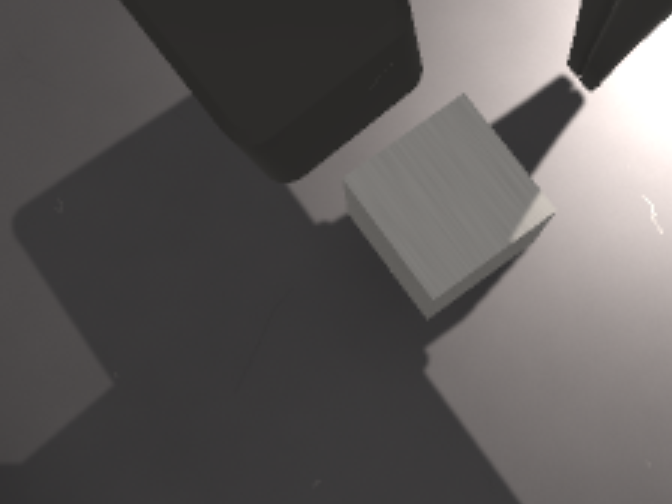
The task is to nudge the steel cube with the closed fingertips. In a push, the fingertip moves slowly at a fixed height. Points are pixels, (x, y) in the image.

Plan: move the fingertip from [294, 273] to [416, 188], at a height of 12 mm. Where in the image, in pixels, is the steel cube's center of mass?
[444, 211]

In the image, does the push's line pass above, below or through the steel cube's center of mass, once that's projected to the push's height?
Above it

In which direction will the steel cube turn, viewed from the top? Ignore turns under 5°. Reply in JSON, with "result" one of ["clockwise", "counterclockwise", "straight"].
{"result": "clockwise"}
